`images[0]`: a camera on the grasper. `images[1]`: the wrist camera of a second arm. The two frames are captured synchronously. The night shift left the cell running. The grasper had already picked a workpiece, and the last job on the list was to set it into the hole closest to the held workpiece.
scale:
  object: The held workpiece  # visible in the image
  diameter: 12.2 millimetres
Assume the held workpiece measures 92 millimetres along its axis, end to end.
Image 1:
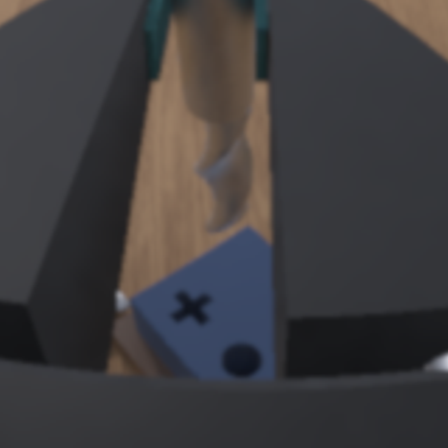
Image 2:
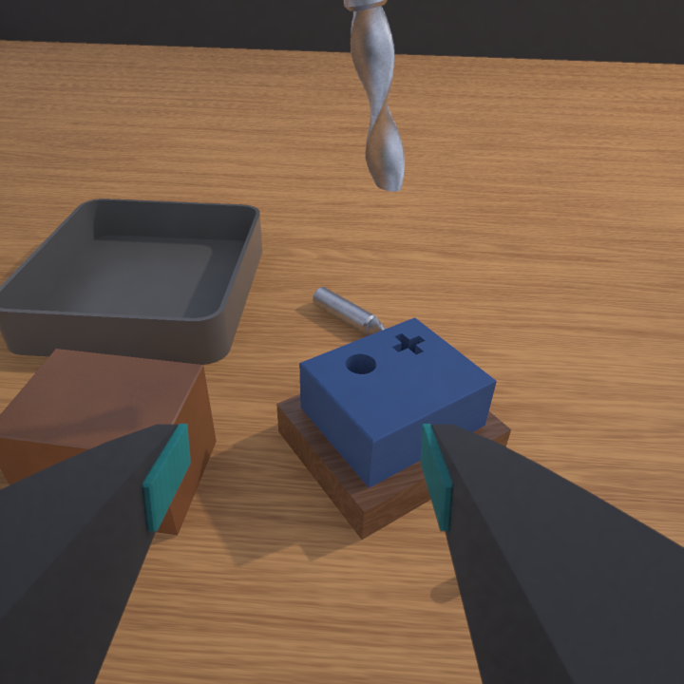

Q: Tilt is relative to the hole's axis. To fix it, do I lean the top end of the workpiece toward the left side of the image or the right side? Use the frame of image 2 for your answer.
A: Right side
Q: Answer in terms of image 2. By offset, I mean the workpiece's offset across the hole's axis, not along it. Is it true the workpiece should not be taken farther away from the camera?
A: Yes
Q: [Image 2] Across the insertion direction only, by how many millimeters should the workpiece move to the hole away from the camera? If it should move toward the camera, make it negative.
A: -3 mm
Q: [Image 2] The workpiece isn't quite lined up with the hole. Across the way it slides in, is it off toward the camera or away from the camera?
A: away
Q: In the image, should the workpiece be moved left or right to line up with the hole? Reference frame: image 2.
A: Left
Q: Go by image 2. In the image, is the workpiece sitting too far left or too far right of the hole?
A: Right
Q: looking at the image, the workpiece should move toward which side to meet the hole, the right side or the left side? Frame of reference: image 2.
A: the left side
